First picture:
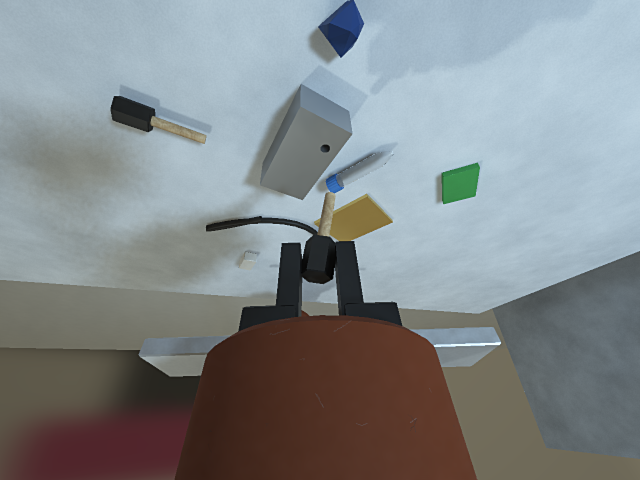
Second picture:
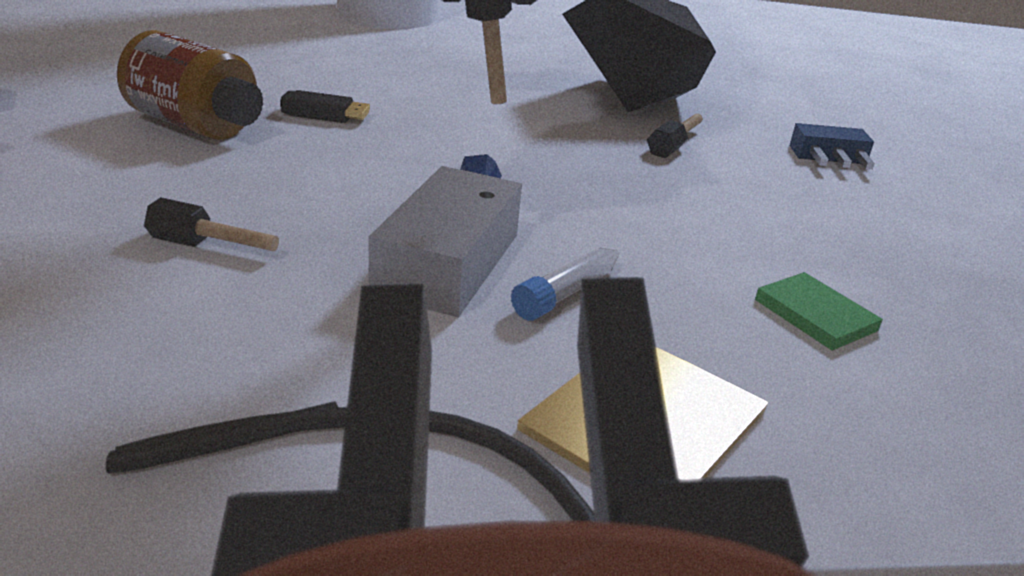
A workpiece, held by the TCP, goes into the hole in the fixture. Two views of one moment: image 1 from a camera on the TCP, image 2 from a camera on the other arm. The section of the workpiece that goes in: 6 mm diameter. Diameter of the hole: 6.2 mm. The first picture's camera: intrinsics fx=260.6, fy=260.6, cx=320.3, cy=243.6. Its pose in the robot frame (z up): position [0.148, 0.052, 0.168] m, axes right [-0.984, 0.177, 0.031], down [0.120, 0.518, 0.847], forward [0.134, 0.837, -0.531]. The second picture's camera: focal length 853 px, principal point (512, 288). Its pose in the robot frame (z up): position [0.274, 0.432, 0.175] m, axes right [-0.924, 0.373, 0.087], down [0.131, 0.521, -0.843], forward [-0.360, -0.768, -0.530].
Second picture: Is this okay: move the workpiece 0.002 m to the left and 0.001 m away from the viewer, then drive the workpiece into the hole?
Not yet. Swing the workpiece's rear end 10.3° to the right and 2.5° away from the viewer, pivoting on its tip. Then make that move, and slide it straight in.
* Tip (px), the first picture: (330, 195)
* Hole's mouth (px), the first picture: (325, 148)
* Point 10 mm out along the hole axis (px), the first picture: (325, 159)
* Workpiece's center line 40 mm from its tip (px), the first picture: (319, 258)
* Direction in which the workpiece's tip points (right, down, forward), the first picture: [0.15, -0.84, 0.52]
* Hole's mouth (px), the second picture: (486, 195)
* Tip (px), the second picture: (498, 101)
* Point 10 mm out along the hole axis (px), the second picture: (488, 171)
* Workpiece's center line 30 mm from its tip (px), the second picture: (490, 17)
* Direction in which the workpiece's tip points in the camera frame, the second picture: [0.09, 0.82, 0.56]
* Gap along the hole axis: 0.038 m
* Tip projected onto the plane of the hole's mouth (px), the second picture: (491, 196)
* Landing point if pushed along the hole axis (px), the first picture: (327, 150)
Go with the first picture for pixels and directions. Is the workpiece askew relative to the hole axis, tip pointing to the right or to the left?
Right
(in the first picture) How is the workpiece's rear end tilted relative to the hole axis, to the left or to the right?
Left
